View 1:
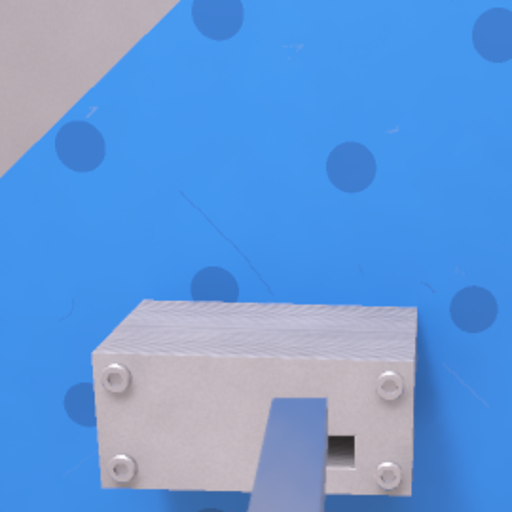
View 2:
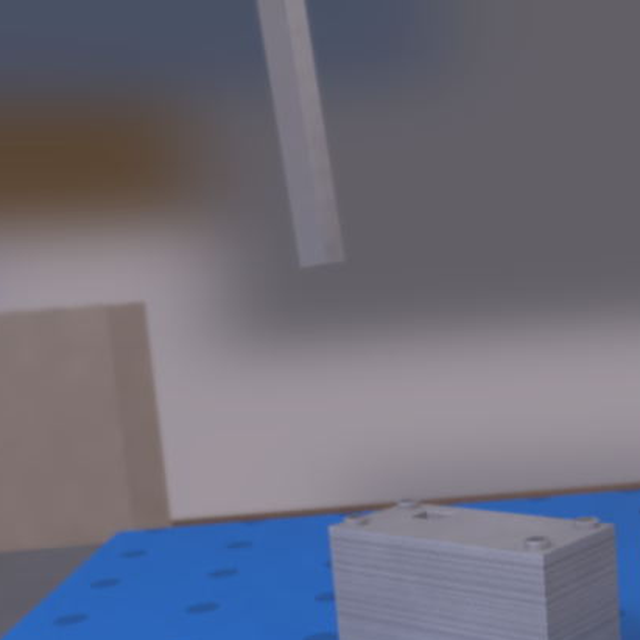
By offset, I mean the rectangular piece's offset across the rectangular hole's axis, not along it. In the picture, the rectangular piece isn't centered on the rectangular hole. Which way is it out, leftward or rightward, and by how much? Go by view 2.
Leftward, 23.2 mm
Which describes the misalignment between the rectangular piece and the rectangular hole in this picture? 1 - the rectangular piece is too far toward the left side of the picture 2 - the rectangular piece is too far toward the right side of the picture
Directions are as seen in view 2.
1
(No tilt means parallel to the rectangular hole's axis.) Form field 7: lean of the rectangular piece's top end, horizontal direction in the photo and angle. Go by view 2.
Left, 4°
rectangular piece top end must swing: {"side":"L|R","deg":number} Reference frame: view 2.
{"side":"R","deg":4}
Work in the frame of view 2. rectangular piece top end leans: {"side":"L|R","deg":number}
{"side":"L","deg":4}
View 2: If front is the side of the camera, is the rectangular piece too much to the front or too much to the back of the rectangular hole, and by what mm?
Too much to the front, 23.6 mm.
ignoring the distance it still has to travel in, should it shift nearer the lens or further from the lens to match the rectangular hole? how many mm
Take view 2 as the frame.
further from the lens, 23.6 mm
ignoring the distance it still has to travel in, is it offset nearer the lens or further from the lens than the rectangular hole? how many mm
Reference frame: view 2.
nearer the lens, 23.6 mm
